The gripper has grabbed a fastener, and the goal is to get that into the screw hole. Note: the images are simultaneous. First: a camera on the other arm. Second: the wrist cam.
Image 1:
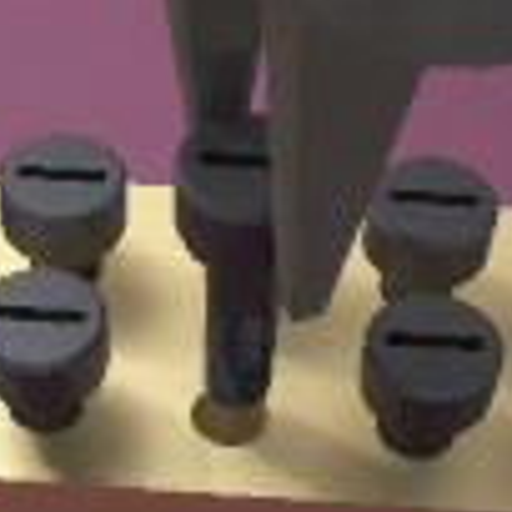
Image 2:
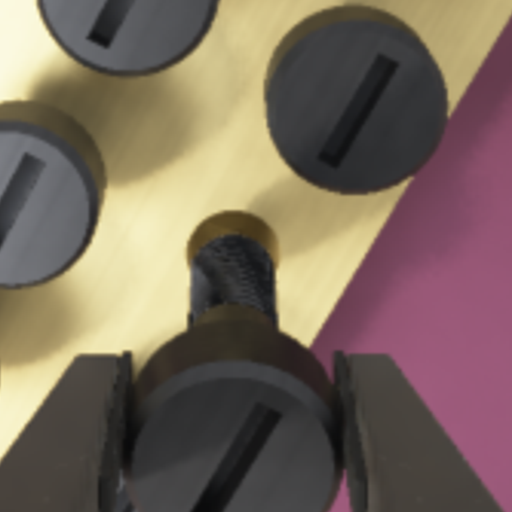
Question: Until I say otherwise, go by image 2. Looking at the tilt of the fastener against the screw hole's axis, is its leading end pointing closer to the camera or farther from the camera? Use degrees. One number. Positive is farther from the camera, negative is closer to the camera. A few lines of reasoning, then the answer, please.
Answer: If it were straight, the fastener would be seen about 23° from end-on
It's seen about 23° from end-on
Its rear end leans 23 - 23 = 0°
Answer: 0

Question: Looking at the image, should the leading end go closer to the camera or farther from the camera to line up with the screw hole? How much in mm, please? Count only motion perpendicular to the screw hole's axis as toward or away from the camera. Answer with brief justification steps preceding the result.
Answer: Image 2: leading end at (233, 271), screw hole at (233, 254)
Image 1: leading end at (236, 383), screw hole at (230, 415)
Let g be the gap along the axis, d the offset away from image 2's camera, and s the offset to the right in image 2
s ≈ 0.0 mm
In image 2 it looks 1.9 mm out along the axis: 0.38 g + 0.93 d = 1.9
In image 1 it looks 4.4 mm out along the axis: 0.62 g - 0.37 d - 0.7 s = 4.4
Solving: g = 6.7 mm, d = -0.7 mm
Answer: farther, 0.7 mm

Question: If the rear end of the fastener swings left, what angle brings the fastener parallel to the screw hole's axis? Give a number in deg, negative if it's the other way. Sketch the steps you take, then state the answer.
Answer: Leading end at (233, 271)
30 mm back along its center line: (233, 397)
If it were straight, that would be at (232, 397)
The difference has a component of 0.7 px right
At about 10.71 px/mm, that's 0.7 / 10.71 = 0.1 mm
Its rear end leans asin(0.1 / 30) = 0° that way
Answer: 0
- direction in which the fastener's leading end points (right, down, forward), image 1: [-0.01, 0.54, 0.84]
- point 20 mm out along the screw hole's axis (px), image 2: (232, 326)
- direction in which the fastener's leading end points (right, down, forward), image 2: [0.00, -0.23, 0.97]
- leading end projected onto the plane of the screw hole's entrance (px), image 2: (233, 249)
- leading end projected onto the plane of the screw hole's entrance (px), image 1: (234, 413)
